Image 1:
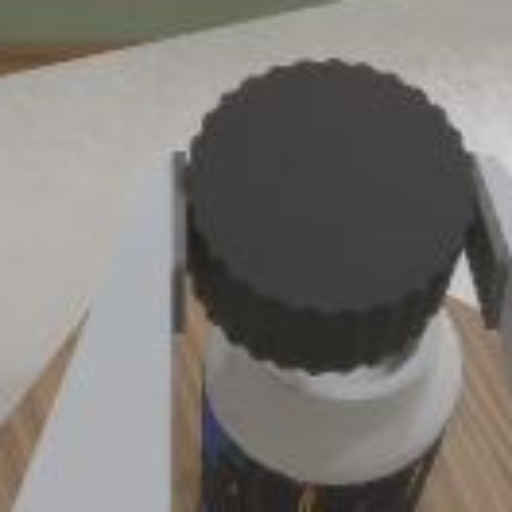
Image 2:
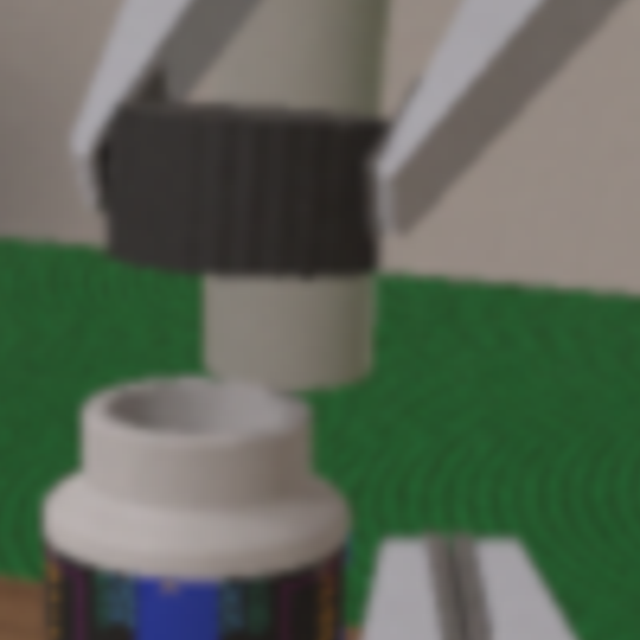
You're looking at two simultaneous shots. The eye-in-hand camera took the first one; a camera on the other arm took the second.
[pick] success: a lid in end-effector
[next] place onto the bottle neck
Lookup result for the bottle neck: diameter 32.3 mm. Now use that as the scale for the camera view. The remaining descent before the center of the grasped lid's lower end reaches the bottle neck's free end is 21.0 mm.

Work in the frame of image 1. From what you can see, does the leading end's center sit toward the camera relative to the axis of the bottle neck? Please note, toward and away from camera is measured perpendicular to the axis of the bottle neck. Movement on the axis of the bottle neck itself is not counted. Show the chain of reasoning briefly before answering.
Image 1: leading end at (319, 251), bottle neck at (342, 312)
Image 2: leading end at (241, 261), bottle neck at (197, 407)
Let g be the gap along the axis, d the offset away from image 1's camera, and s the offset to the right in image 1
s ≈ -4.9 mm
In image 1 it looks 8.0 mm out along the axis: 0.52 g + 0.85 d + 0.02 s = 8.0
In image 2 it looks 20.3 mm out along the axis: 0.96 g - 0.23 d + 0.15 s = 20.3
Solving: g = 21.1 mm, d = -3.4 mm
Final answer: yes

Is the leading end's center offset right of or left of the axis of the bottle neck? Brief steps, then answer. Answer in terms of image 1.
Leading end at (319, 251), bottle neck at (342, 312)
Gap along the axis ≈ 21.0 mm
Pushed straight on, it lands at (308, 325)
Its miss has a component of 31.5 px left
Scale that way ≈ 6.38 px/mm
Offset = 31.5 / 6.38 = 4.9 mm
Final answer: left

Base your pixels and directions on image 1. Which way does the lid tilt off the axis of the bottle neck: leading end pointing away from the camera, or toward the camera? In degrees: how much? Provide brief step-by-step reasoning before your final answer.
Leading end at (319, 251)
20 mm back along its center line: (331, 181)
If it were straight, that would be at (331, 166)
The difference has a component of 13.5 px toward the camera
At about 6.11 px/mm, that's 13.5 / 6.11 = 2.2 mm
Its rear end leans asin(2.2 / 20) = 6° that way, so its leading end points away from the camera
Final answer: 6° away

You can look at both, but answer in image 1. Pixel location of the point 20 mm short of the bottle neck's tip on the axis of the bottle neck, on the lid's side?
(355, 241)

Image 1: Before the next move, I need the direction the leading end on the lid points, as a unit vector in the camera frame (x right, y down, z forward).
[0.01, 0.53, 0.85]

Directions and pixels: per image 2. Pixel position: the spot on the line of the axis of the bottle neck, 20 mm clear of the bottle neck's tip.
(198, 269)

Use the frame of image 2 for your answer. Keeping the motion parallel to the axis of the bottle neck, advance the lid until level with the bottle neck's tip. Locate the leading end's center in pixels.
(239, 407)

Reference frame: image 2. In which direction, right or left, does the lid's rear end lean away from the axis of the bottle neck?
right

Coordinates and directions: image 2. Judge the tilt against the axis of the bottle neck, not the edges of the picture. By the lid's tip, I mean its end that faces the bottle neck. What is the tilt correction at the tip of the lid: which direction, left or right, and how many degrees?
Right, 2°
